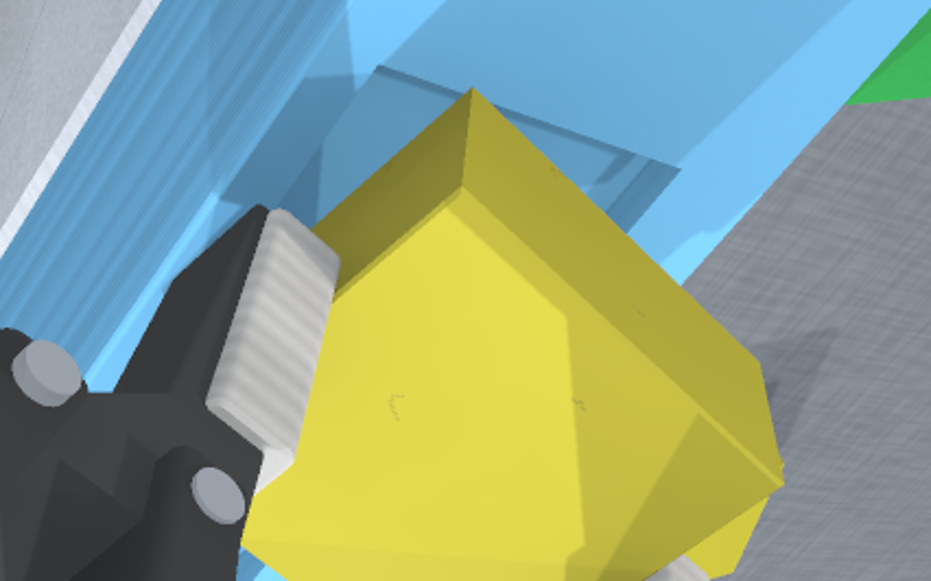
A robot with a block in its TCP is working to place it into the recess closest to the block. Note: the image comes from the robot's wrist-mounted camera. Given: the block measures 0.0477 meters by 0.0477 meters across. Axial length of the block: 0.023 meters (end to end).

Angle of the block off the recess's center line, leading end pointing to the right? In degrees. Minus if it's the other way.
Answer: 17
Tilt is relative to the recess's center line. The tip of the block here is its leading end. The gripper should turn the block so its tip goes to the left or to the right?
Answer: So the tip goes to the left.
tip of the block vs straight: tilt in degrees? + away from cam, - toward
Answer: +25°
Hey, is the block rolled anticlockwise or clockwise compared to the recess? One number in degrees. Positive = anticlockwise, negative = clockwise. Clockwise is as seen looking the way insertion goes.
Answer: -11
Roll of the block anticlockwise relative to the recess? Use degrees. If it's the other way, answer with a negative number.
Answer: -11
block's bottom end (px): (470, 351)
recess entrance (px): (427, 268)
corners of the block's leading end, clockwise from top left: (179, 342), (473, 84), (759, 360), (467, 571)
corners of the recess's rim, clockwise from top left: (378, 64), (682, 169), (464, 421), (155, 374)
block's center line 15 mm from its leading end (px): (463, 428)
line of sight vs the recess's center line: 51°
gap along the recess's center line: 14 mm
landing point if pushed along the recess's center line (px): (428, 269)
